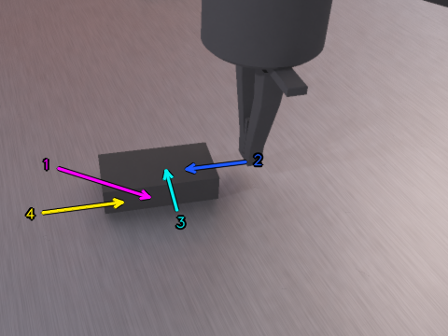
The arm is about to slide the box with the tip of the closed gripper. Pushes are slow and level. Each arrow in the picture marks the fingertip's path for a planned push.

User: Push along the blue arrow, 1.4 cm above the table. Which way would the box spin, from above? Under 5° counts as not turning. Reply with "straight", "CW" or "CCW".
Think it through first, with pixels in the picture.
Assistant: The push goes from (245, 161) to (186, 169).
In the picture, it goes mostly left.
The center of mass is at (157, 176).
The push's line passes through the center of mass.
Pushing left, through the center of mass, slides it with almost no turn.
Answer: straight
